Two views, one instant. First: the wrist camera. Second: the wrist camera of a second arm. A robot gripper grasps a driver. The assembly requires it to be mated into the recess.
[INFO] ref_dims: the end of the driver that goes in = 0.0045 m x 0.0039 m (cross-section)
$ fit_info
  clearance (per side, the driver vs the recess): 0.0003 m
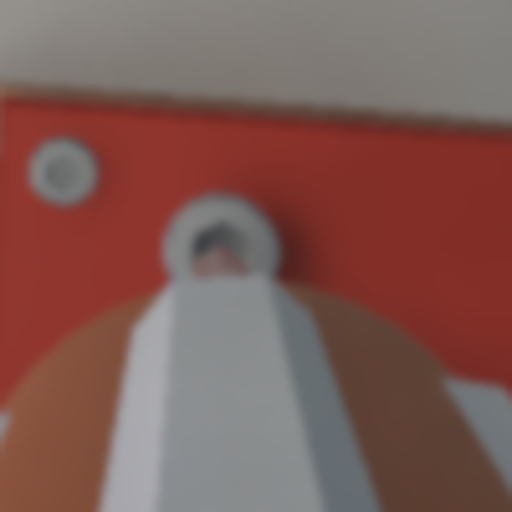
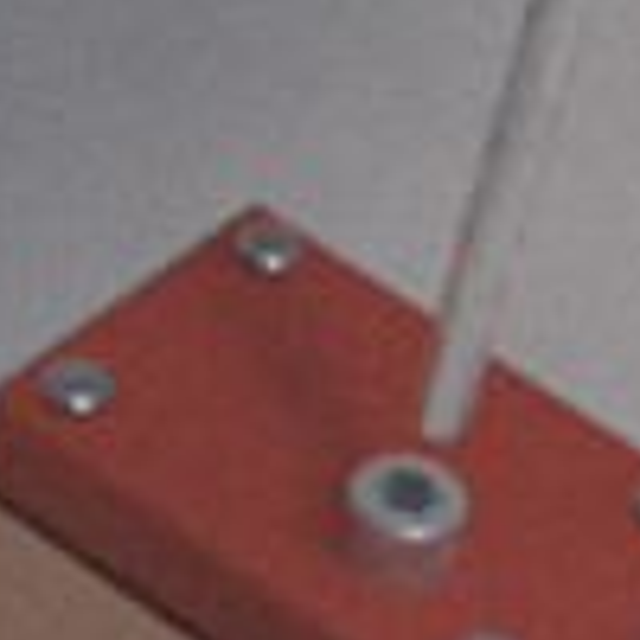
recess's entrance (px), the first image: (221, 253)
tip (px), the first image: (219, 275)
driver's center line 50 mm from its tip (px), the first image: (229, 410)
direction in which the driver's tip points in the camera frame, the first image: [-0.08, -0.23, 0.97]
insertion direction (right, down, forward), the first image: [-0.11, -0.19, 0.98]
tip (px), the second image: (437, 421)
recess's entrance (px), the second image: (409, 492)
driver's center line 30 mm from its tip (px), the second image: (528, 114)
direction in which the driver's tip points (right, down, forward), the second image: [-0.22, 0.72, 0.66]
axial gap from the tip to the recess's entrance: 0.0071 m
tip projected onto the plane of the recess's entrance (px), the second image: (421, 488)
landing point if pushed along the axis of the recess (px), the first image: (215, 266)
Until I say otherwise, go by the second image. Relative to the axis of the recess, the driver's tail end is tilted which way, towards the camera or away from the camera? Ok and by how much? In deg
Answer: away, 1.4 degrees
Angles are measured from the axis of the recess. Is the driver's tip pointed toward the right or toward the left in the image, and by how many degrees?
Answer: Toward the left, 2.4°
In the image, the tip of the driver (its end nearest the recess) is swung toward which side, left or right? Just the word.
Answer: left
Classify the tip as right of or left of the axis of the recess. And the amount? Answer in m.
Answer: right, 0.0009 m
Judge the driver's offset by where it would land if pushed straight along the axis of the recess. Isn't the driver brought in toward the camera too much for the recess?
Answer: No
